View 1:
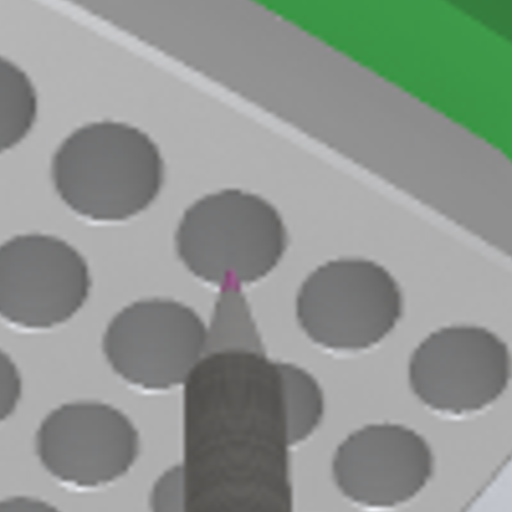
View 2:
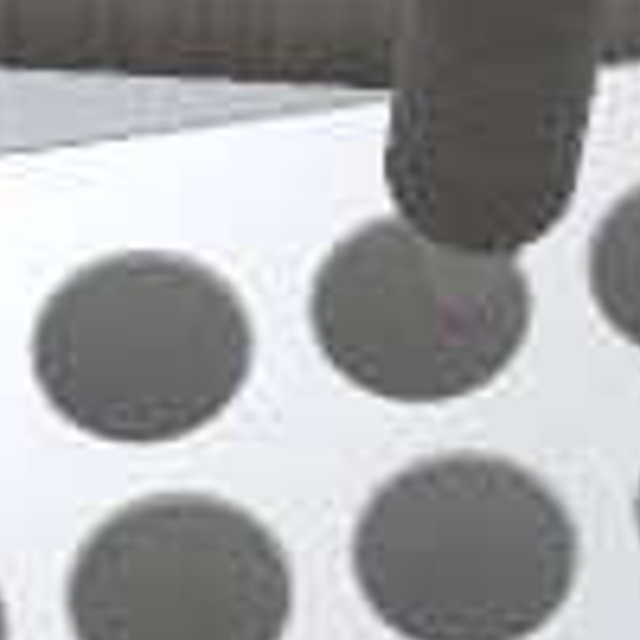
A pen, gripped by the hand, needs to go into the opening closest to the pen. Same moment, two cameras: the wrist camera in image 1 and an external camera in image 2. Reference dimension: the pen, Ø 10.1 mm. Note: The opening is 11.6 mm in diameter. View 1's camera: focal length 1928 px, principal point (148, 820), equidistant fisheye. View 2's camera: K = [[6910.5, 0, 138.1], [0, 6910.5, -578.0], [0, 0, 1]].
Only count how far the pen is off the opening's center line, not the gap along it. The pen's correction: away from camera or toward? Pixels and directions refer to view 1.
Toward the camera.

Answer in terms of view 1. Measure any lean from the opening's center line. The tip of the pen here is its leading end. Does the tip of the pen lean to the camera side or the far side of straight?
It leans to the camera side, by 9°.

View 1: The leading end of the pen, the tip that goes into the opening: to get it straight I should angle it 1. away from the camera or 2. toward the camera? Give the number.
1

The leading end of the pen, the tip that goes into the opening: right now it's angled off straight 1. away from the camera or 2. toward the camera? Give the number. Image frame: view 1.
2
